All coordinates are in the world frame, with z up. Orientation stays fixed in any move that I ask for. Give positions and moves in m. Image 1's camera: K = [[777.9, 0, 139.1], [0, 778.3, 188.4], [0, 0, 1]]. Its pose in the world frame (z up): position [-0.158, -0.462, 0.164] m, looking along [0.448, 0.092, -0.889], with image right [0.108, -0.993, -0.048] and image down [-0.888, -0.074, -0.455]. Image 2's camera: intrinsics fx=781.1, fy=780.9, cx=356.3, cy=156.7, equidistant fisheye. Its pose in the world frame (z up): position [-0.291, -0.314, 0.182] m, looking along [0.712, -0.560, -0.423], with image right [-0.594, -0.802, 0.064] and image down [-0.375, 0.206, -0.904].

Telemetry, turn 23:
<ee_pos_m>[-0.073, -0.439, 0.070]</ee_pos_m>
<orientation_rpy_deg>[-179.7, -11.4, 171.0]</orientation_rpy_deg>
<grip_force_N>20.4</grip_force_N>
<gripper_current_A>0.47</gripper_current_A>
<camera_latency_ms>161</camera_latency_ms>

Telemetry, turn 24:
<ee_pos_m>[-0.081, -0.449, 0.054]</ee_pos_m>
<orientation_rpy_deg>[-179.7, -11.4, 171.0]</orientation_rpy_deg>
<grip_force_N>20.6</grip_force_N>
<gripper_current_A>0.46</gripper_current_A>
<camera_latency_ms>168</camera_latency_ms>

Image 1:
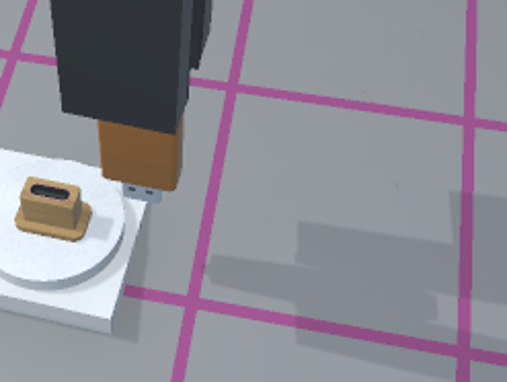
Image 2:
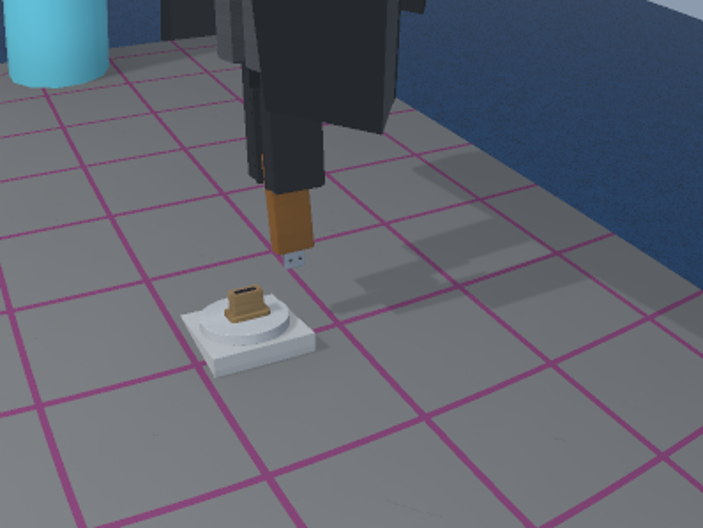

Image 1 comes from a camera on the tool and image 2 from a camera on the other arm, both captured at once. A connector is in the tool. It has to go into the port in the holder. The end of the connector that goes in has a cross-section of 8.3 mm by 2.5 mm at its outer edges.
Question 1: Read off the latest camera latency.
168 ms
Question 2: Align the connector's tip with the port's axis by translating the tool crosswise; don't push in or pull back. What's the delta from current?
[0.003, 0.020, 0.000]
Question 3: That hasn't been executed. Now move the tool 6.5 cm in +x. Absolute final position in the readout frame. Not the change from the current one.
[-0.016, -0.449, 0.054]
